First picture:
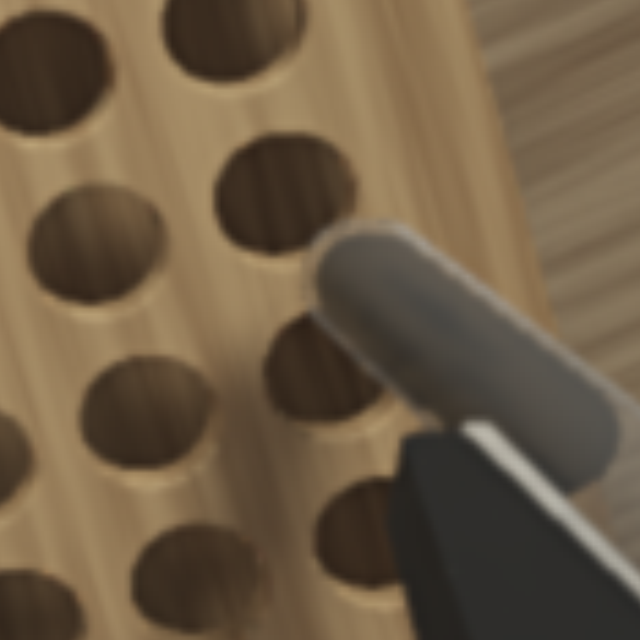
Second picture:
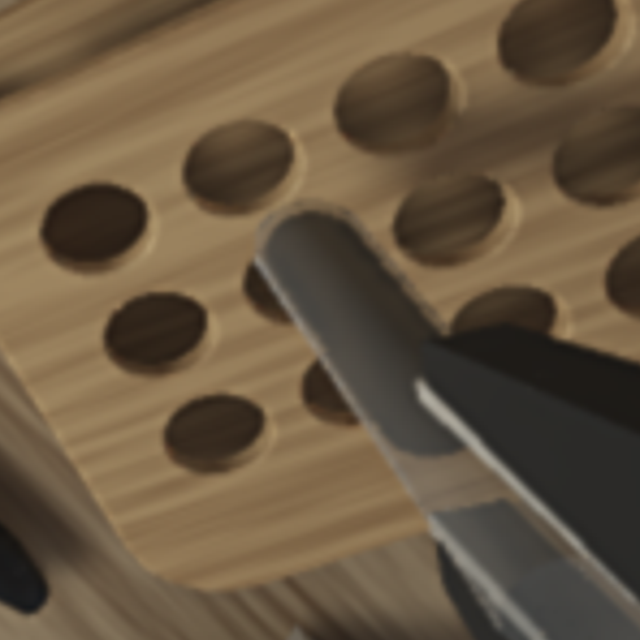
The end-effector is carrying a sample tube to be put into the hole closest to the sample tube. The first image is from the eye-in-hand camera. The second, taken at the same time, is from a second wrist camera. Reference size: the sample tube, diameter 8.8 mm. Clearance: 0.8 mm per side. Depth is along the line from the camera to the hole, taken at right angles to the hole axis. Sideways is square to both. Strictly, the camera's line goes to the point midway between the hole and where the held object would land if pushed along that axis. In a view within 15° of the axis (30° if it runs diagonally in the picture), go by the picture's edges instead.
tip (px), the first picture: [360, 273]
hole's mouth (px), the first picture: [286, 200]
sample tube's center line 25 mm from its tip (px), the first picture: [598, 478]
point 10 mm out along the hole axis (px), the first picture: [351, 256]
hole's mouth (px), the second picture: [243, 169]
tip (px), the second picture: [304, 238]
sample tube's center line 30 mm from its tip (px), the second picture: [516, 522]
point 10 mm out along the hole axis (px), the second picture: [289, 232]
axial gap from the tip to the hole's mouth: 11 mm
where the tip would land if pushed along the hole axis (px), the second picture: [251, 167]
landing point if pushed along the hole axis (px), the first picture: [287, 209]

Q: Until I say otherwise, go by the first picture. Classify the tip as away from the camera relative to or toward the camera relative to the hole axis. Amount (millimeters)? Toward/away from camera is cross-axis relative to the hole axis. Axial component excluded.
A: away, 1 mm
